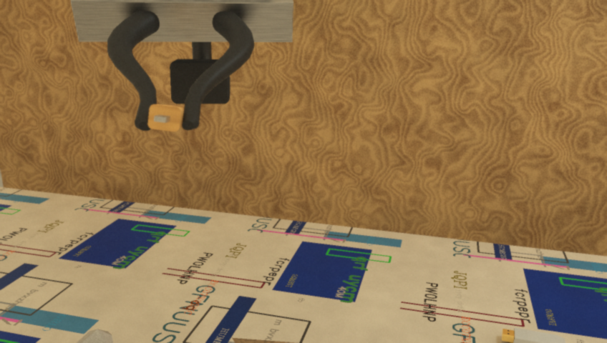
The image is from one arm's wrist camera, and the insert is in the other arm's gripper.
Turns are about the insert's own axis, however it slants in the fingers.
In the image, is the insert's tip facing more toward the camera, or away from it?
toward

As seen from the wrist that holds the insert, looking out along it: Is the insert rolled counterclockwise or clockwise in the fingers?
counterclockwise

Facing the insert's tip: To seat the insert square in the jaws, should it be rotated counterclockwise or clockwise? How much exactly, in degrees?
counterclockwise, 8°

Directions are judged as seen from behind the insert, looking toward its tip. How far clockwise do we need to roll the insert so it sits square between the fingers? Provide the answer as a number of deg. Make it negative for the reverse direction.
8

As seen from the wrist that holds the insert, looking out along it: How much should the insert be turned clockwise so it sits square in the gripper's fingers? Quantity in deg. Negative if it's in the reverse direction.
8
